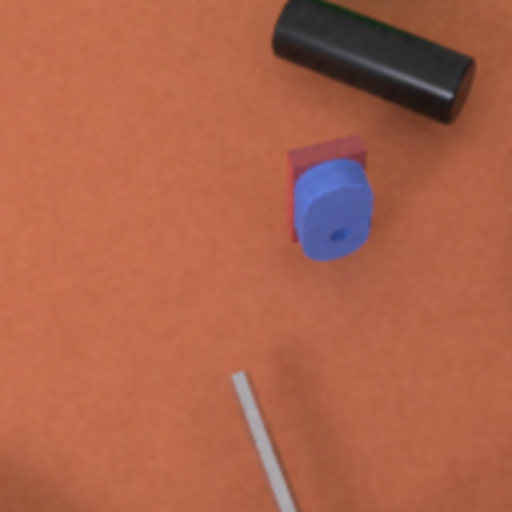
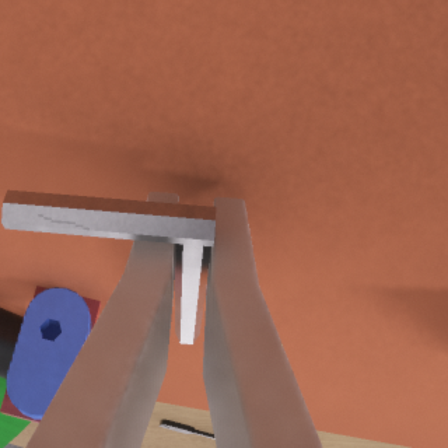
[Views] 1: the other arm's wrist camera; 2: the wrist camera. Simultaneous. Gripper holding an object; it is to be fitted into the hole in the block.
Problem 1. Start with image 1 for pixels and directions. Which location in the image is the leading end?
(238, 376)
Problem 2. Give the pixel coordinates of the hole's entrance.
(341, 234)
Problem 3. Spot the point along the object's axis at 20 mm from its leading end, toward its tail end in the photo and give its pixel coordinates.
(264, 445)
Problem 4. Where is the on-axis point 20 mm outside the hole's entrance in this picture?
(364, 297)
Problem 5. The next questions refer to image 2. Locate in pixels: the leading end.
(187, 332)
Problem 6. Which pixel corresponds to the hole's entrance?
(50, 329)
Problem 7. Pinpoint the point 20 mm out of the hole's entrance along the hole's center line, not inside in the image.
(43, 314)
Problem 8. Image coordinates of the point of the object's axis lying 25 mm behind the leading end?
(188, 310)
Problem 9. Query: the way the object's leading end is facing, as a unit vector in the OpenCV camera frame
[0.05, 0.47, 0.88]
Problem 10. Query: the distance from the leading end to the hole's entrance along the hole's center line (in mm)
31.8
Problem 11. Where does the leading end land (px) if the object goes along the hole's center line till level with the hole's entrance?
(180, 355)
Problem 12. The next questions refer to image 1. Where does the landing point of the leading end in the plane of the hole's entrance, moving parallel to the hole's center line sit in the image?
(207, 271)
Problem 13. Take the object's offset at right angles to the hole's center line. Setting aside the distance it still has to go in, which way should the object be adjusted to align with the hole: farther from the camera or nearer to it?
Farther
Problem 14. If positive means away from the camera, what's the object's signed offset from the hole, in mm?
-4.0 mm
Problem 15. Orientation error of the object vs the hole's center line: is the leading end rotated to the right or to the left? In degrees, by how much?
2.7° left
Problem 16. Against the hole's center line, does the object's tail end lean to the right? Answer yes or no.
yes
